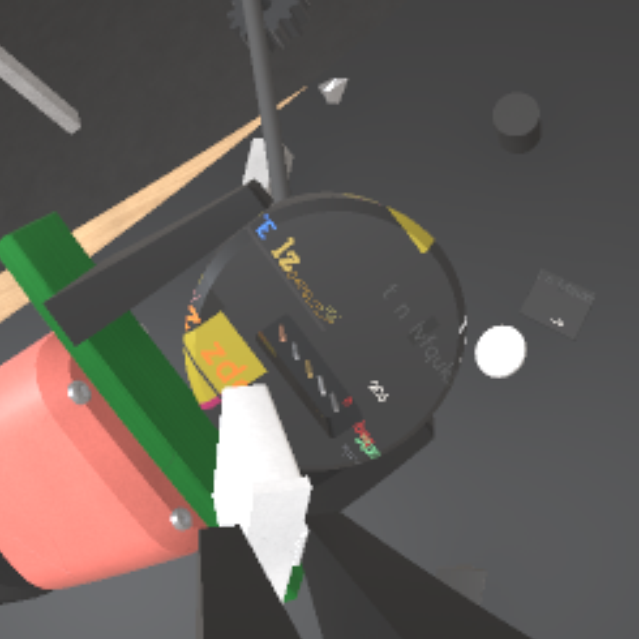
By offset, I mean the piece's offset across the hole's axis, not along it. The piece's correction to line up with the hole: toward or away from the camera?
Toward
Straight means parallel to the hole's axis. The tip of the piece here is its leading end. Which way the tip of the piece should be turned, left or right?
It should be turned to the right.
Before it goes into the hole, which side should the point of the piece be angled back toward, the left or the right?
It should be angled back toward the right.
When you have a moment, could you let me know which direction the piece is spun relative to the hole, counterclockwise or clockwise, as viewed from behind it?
Clockwise
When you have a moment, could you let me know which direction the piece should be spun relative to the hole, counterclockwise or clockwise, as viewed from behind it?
Counterclockwise
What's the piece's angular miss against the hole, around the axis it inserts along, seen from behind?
38 degrees clockwise
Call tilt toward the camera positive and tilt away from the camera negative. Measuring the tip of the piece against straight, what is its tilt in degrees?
+17°
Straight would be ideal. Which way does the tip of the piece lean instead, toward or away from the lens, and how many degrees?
Toward the lens, 17°
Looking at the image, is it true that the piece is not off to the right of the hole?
Yes
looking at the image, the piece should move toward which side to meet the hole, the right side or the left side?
the right side
